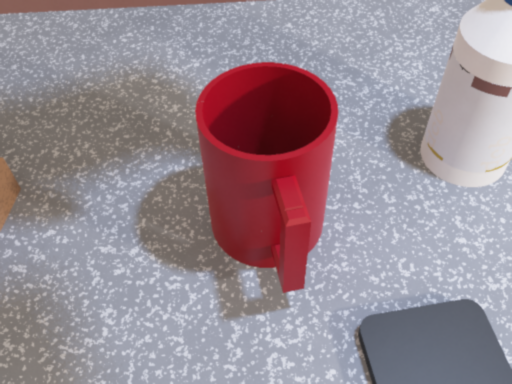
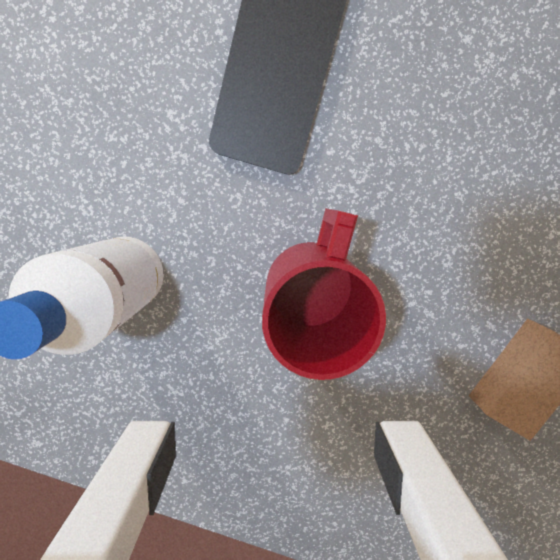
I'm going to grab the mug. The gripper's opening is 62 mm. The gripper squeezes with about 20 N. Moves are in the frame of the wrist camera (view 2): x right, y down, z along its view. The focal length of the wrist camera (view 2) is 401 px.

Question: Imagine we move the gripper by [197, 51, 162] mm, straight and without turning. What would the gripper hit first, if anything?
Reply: Nothing
